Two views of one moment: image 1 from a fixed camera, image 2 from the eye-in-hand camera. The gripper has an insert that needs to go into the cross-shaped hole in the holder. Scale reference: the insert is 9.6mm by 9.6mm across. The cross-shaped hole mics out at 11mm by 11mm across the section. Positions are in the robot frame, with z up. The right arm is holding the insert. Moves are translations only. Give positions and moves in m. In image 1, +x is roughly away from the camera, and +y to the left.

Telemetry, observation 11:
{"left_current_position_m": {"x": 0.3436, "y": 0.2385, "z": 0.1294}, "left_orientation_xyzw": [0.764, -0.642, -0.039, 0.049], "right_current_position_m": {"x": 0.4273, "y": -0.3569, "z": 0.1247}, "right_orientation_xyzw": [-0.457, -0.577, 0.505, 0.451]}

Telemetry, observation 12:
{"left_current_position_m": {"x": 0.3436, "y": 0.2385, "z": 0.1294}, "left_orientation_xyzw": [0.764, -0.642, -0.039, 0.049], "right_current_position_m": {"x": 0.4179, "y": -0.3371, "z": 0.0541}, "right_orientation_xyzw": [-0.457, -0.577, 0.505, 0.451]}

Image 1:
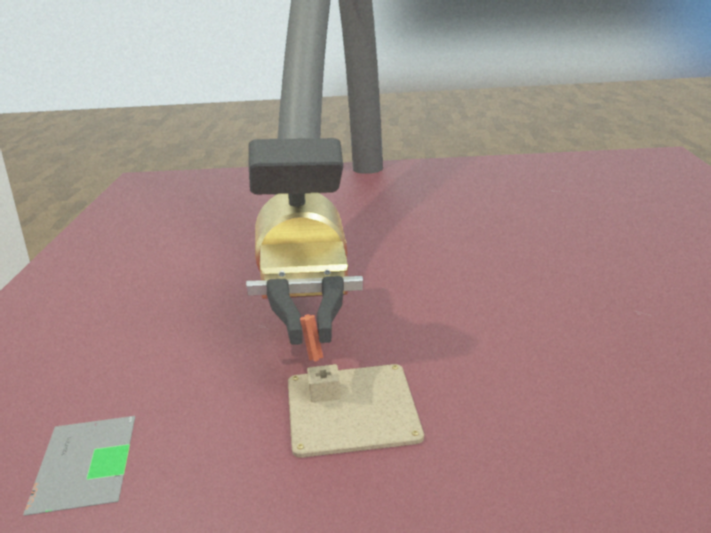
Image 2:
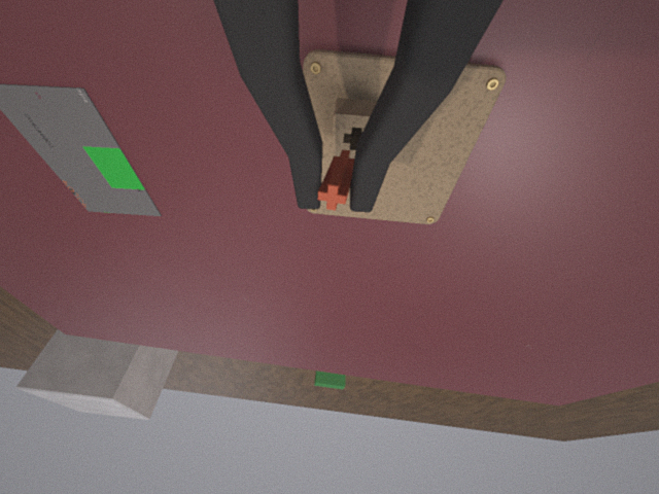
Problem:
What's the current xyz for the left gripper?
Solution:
{"x": 0.3436, "y": 0.2385, "z": 0.1294}
